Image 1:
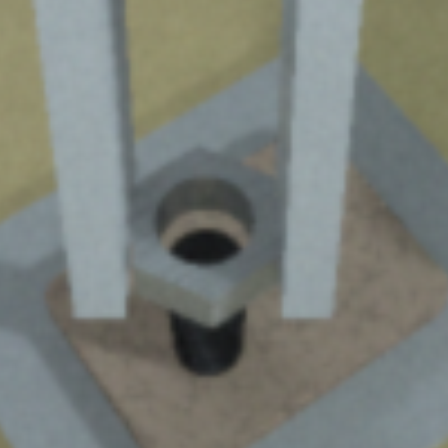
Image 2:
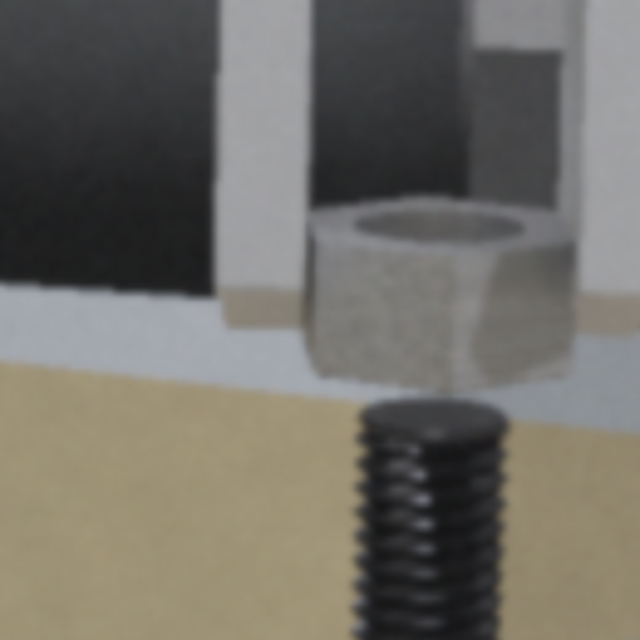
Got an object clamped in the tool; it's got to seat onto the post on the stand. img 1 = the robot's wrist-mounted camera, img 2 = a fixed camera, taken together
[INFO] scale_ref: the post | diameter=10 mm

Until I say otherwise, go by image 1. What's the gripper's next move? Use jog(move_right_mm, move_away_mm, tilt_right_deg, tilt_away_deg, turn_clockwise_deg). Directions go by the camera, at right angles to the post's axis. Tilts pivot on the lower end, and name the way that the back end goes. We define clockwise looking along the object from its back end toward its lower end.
jog(0.0, 0.0, 0, 0, 0)

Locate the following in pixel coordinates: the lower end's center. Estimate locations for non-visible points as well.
(205, 252)

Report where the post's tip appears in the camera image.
(205, 264)

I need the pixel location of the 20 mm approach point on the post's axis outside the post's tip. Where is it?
(203, 185)

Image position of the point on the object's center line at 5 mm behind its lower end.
(204, 233)

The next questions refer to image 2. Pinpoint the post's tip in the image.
(433, 413)

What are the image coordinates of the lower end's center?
(434, 360)

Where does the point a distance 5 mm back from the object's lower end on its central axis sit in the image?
(437, 281)

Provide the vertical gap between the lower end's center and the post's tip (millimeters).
3 mm

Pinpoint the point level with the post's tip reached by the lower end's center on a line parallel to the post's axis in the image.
(433, 413)

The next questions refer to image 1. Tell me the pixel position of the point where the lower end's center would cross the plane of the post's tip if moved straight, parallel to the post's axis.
(205, 264)

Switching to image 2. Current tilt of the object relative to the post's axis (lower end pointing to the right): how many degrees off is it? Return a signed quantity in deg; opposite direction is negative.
0
